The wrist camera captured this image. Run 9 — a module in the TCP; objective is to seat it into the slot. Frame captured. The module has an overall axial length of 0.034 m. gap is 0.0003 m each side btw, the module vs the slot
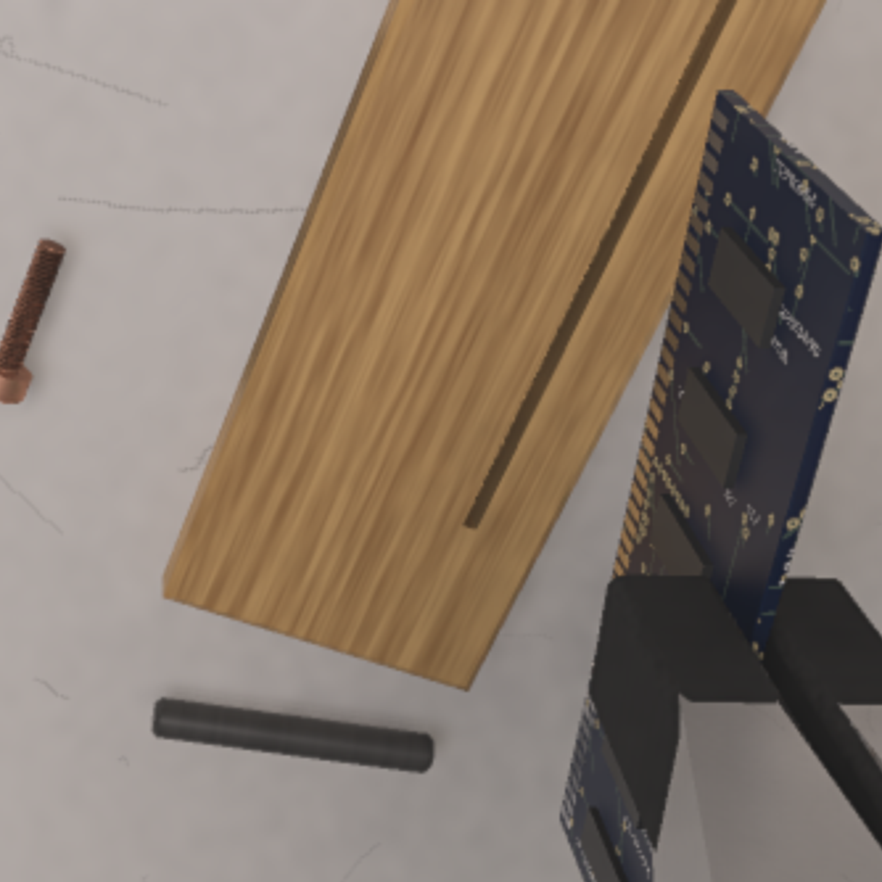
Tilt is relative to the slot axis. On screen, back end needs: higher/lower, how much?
Higher, 6°
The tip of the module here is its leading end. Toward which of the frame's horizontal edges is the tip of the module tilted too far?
Toward the top edge
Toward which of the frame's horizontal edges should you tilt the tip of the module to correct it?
Toward the bottom edge
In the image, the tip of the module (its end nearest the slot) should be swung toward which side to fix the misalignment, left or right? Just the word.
right
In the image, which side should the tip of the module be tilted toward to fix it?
Right
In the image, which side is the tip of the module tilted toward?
Left
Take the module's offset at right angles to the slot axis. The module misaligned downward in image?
Yes
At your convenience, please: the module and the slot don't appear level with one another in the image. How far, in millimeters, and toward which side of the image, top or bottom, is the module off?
Toward the bottom, 18.3 mm
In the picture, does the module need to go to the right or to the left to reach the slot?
It needs to go to the right.
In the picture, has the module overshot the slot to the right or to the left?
It has overshot to the left.
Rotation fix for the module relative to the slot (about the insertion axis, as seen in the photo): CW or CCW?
CW
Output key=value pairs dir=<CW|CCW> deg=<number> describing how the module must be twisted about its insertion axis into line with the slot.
dir=CW deg=18
